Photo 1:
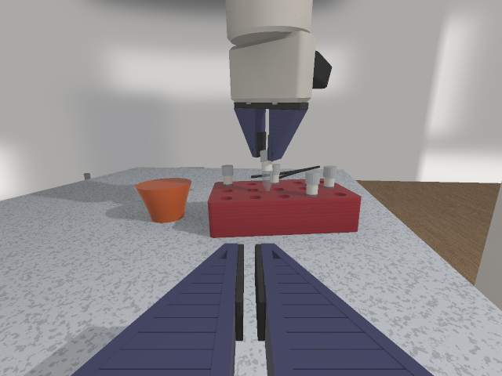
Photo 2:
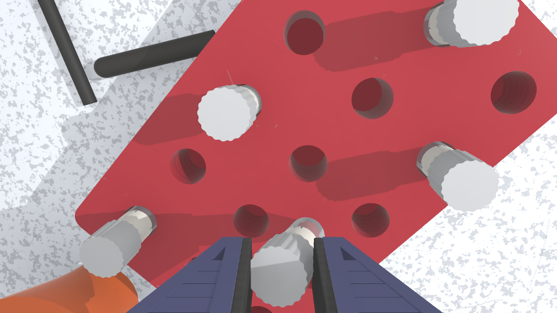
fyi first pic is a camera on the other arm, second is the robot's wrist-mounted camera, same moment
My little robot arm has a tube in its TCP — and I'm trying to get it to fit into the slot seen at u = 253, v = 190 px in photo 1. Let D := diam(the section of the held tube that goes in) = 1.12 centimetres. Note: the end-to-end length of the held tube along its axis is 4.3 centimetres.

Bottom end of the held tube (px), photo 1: (267, 191)
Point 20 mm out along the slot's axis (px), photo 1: (252, 172)
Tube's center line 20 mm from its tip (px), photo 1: (267, 172)
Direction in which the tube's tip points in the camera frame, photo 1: [0.03, 1.00, -0.01]
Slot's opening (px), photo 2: (251, 221)
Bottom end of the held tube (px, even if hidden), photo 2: (312, 226)
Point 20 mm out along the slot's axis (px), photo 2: (239, 250)
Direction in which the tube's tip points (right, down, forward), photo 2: [0.28, -0.07, 0.96]
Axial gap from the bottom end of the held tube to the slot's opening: 2 mm
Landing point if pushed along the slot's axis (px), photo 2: (312, 223)
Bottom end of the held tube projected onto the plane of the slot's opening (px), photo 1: (267, 193)
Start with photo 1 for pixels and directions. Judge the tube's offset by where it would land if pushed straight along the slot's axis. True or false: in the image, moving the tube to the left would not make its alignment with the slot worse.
True
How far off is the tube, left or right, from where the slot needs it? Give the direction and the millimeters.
16 mm right
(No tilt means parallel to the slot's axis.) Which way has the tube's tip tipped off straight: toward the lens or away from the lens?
Toward the lens, by 15.1°.
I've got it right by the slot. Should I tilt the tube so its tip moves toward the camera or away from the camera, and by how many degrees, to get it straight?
Tip away from the camera, 15.1°
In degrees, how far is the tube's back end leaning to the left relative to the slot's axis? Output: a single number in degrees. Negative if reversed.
1.0
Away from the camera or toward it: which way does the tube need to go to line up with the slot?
away
